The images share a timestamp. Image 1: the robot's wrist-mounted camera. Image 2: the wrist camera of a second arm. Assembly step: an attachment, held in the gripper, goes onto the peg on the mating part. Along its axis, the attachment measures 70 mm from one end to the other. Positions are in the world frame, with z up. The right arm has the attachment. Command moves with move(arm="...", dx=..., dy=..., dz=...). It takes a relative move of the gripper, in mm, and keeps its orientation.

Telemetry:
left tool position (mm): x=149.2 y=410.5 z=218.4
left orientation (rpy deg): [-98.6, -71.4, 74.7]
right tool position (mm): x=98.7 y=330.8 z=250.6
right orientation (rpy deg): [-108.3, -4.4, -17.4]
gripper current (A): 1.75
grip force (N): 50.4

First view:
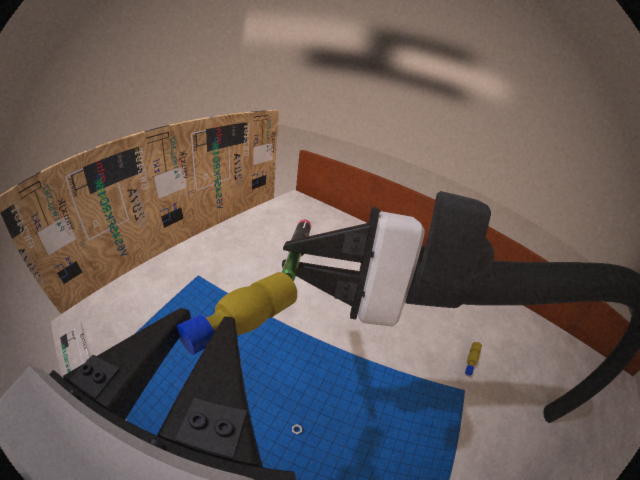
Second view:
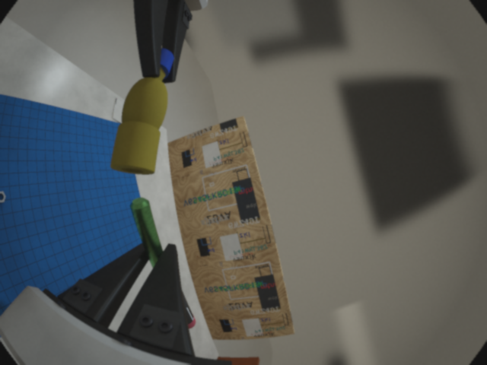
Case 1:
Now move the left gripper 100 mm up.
move(arm="left", dx=0.0, dy=0.0, dz=100.0)
